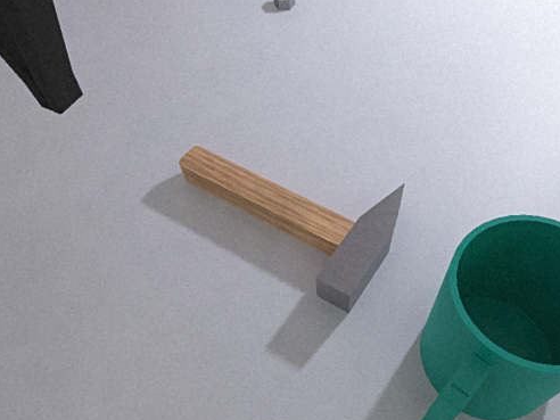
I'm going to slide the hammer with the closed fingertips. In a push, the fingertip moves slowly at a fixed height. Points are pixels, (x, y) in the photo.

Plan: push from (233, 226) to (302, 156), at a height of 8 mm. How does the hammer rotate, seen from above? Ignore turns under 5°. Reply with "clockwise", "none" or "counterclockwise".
clockwise
